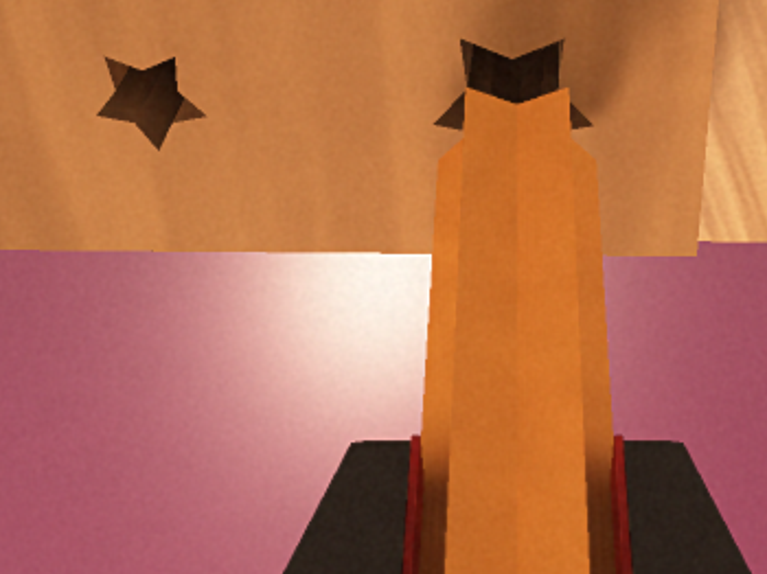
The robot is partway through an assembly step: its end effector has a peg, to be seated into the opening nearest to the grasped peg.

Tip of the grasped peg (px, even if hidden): (517, 134)
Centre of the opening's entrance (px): (512, 102)
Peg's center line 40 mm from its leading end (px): (517, 481)
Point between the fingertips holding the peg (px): (517, 461)
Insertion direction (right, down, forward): [0.03, -0.59, 0.80]
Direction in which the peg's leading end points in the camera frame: [0.00, -0.73, 0.68]
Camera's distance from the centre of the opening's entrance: 12.9 cm
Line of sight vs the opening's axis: 29 degrees
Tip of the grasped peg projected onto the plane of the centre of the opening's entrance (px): (518, 116)
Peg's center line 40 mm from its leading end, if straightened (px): (498, 415)
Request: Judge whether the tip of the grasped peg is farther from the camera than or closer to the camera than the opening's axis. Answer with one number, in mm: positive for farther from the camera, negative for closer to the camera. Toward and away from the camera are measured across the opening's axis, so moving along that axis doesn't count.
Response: +1.6
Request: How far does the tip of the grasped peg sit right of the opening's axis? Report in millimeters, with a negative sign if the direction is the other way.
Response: +0.6
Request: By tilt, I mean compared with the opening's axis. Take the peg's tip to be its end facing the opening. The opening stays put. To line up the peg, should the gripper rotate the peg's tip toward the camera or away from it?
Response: Rotate the tip 11° away from the camera.
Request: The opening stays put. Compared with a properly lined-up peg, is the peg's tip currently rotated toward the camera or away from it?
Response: The tip is rotated 11° toward the camera.
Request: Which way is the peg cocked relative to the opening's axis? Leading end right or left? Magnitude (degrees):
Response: Left, 3 degrees
